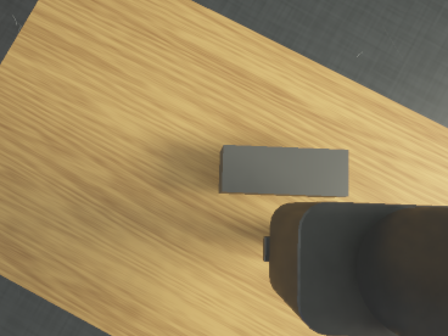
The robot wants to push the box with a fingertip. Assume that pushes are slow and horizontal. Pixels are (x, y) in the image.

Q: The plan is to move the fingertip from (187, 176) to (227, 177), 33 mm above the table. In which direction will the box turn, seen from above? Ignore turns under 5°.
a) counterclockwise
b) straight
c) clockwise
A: b
